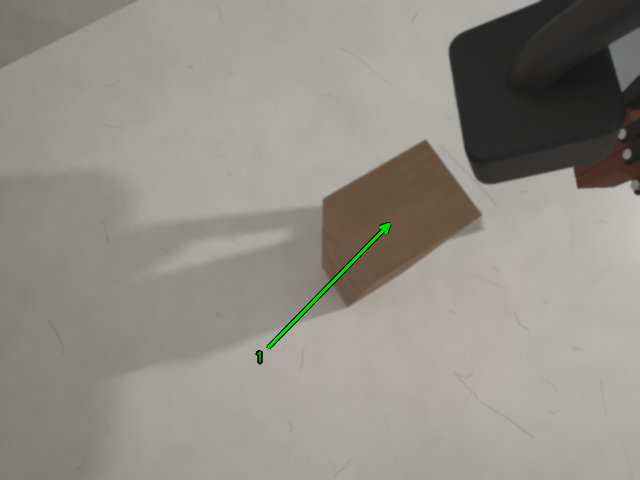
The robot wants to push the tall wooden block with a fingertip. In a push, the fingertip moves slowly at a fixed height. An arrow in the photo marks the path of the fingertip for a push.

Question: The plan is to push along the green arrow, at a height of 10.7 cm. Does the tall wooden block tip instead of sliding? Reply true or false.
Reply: true
